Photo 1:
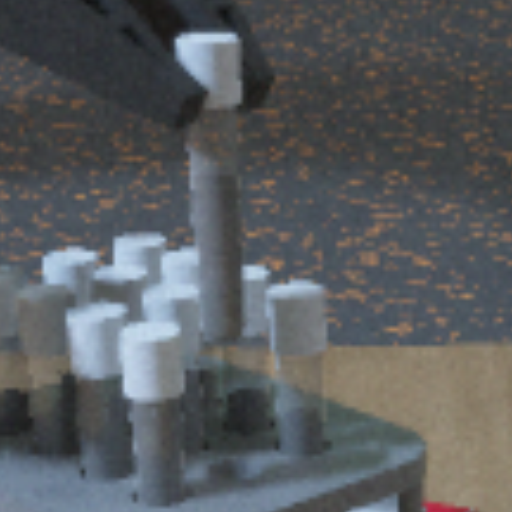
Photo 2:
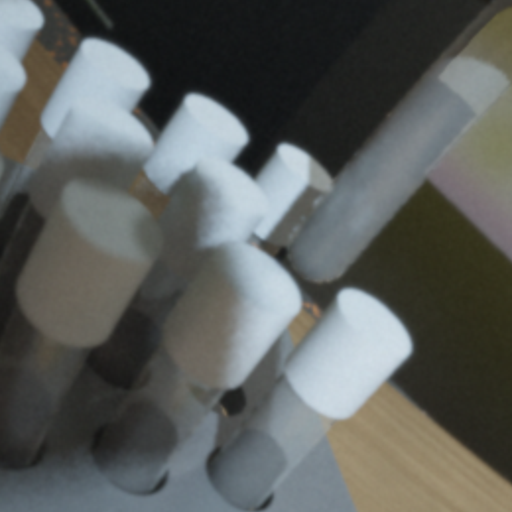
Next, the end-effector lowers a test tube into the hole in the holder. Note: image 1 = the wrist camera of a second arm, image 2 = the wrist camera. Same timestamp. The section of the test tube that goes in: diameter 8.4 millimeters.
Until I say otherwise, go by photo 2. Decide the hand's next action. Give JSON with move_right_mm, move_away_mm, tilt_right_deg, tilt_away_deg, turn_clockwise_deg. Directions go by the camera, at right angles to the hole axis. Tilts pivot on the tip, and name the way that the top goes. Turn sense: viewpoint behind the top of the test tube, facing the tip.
{"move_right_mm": 0.4, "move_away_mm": 0.4, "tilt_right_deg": 0, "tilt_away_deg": 0, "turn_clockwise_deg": 0}
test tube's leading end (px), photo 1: [225, 346]
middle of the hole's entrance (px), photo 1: [234, 470]
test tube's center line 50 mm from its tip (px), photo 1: [208, 57]
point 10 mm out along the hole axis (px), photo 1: [231, 417]
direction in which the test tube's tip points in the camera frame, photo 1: [0.01, 0.93, 0.36]
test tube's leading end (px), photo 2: [301, 271]
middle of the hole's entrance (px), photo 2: [215, 387]
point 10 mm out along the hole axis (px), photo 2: [251, 340]
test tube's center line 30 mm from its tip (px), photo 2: [456, 92]
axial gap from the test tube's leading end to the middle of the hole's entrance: 23.1 mm
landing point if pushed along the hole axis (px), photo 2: [212, 386]
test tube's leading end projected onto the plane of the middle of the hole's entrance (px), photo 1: [231, 469]
